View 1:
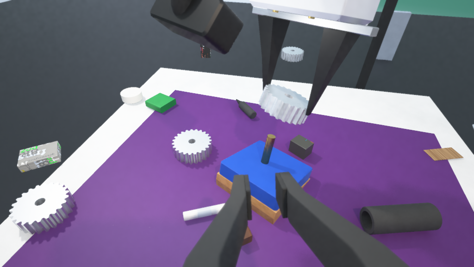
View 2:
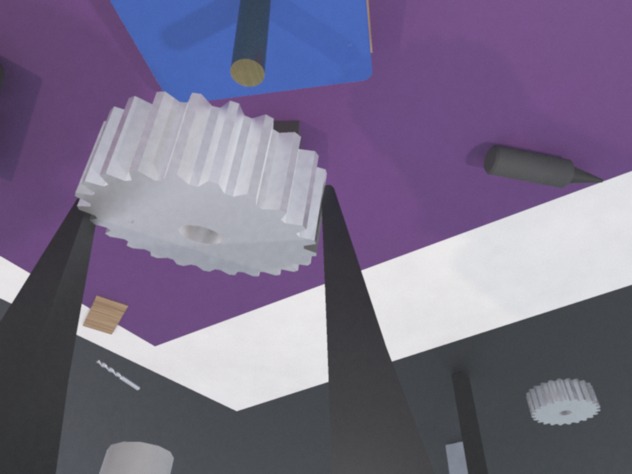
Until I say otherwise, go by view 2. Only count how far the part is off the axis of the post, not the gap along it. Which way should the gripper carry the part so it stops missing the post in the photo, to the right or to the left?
It should carry it to the right.
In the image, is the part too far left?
Yes
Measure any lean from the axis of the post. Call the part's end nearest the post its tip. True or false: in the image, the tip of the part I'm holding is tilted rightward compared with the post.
True
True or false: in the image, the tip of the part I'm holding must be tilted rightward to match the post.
False
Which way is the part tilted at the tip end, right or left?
Right
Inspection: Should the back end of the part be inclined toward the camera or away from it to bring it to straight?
The back end should be inclined 8° toward the camera.
